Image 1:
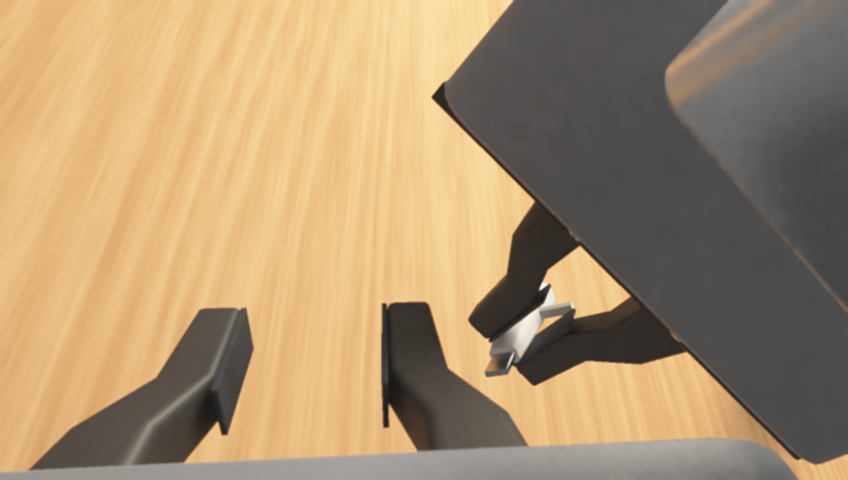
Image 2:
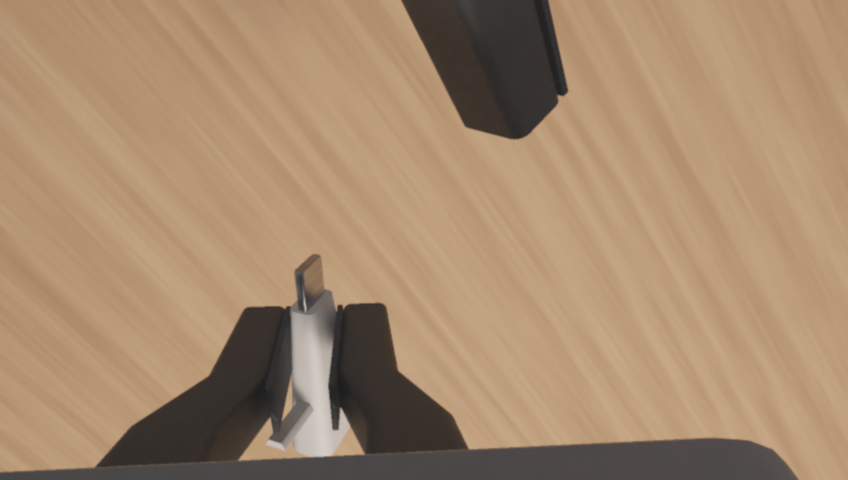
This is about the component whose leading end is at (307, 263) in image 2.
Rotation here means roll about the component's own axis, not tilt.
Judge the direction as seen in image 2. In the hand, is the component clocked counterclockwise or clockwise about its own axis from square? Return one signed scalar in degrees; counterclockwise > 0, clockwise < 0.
-24
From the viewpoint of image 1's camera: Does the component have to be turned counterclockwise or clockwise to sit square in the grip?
Counterclockwise
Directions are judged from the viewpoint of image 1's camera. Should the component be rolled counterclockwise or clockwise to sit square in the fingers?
Counterclockwise
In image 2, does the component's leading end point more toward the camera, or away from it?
Toward
